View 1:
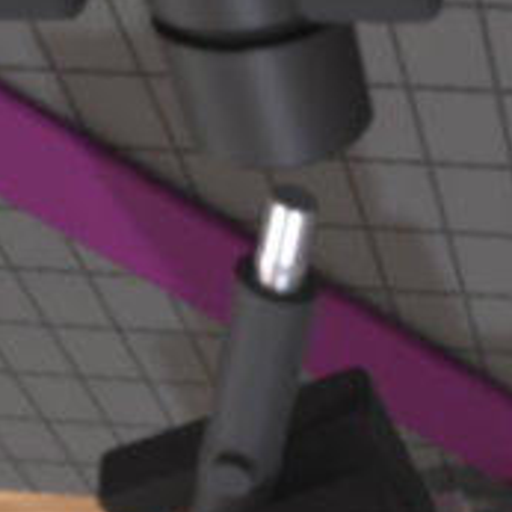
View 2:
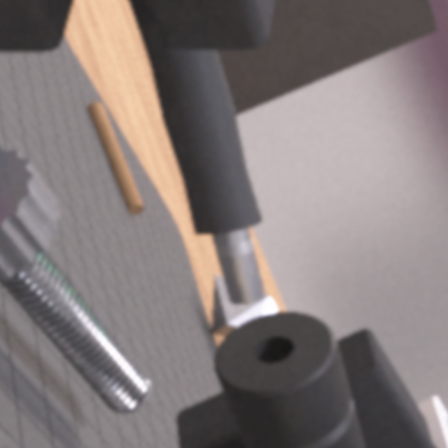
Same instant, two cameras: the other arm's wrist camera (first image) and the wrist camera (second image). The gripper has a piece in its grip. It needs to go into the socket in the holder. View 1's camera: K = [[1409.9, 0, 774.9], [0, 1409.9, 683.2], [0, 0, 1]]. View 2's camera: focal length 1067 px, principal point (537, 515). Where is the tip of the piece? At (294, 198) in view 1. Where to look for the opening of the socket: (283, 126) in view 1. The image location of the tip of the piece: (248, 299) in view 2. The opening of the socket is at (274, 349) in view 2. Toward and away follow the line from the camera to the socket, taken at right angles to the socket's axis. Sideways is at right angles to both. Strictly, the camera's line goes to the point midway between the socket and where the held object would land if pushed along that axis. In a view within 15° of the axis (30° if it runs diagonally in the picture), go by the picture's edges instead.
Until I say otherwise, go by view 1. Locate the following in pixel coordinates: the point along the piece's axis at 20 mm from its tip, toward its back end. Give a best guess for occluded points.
(252, 403)

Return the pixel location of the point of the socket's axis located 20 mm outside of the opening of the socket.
(348, 363)

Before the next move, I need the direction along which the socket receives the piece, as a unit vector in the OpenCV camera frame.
[0.01, -0.65, -0.76]

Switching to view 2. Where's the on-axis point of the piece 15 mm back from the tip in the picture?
(205, 139)

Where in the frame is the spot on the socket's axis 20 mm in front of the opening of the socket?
(217, 178)

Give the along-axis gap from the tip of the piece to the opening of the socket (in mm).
6.0

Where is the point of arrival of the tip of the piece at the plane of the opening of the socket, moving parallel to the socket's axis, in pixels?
(264, 345)

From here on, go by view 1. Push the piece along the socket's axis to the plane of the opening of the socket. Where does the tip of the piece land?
(272, 119)

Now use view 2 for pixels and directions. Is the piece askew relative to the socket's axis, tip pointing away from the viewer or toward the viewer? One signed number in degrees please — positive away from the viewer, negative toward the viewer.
-23

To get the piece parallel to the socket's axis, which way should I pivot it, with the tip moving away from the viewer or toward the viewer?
Away

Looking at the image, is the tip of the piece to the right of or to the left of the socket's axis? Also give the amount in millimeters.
0.8 mm left

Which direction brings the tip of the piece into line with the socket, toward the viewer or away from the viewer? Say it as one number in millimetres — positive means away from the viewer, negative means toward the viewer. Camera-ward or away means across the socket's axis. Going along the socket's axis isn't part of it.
-1.0

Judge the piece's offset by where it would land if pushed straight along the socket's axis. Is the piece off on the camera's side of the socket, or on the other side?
the other side

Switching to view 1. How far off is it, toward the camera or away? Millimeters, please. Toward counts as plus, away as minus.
-1.2 mm
